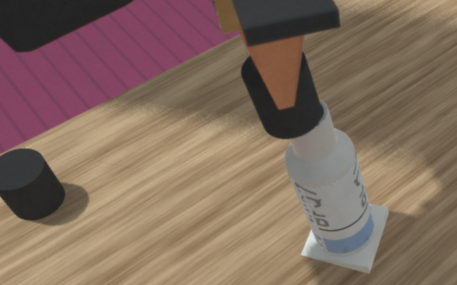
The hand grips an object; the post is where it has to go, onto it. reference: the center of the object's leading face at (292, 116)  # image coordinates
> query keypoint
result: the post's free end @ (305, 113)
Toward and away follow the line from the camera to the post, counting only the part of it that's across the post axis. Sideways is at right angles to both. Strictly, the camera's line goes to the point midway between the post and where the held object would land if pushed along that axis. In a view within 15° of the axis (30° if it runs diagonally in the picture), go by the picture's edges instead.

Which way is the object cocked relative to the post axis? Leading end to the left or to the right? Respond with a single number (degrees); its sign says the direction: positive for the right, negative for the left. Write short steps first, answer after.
Leading end at (292, 116)
10 mm back along its center line: (286, 100)
If it were straight, that would be at (286, 100)
The difference has a component of 0.0 px to the left
At about 2.51 px/mm, that's 0.0 / 2.51 = 0.0 mm
Its rear end leans asin(0.0 / 10) = 0° that way
Final answer: 0
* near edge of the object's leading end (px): (299, 137)
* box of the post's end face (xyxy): [281, 97, 328, 131]
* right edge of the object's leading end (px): (321, 107)
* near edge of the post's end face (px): (310, 129)
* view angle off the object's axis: 46°
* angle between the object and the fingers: 7°
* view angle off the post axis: 46°

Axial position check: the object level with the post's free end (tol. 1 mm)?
yes
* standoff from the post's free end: 0.5 mm
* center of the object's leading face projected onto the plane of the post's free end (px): (292, 117)
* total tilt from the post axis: 0°
